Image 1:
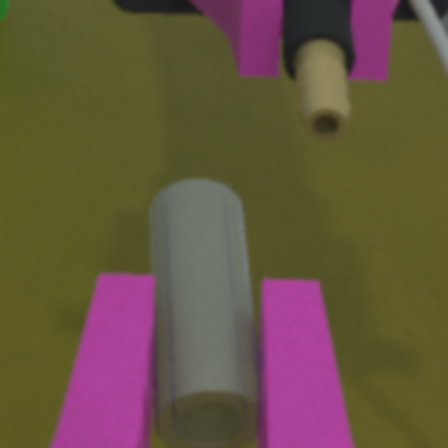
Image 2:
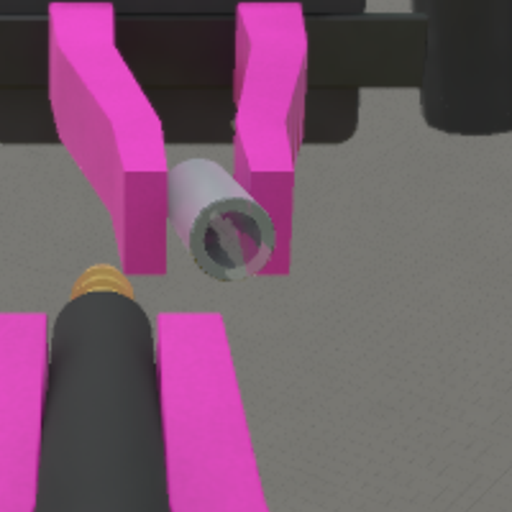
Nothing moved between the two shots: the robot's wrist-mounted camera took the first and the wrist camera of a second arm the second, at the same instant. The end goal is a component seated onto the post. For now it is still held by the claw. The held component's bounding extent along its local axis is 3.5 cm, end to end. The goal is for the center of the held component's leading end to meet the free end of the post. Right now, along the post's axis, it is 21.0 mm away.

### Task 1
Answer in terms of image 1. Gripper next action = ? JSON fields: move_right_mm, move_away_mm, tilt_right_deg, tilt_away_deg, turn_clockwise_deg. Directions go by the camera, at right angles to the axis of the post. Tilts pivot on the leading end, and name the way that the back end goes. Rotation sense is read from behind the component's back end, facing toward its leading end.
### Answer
{"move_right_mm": 18.9, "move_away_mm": 1.4, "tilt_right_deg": -4, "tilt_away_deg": -5, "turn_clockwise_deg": 0}
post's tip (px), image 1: [325, 125]
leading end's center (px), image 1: [195, 211]
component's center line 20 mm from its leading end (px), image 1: [203, 323]
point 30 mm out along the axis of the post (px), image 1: [337, 260]
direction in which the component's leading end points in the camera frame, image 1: [-0.05, -0.67, 0.74]
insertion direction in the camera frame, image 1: [0.03, -0.61, 0.79]
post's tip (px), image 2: [102, 287]
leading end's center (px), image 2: [232, 239]
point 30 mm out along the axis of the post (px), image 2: [102, 222]
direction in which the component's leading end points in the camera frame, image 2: [0.08, 0.17, -0.98]
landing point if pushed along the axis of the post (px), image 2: [247, 286]
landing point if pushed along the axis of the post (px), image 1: [199, 121]
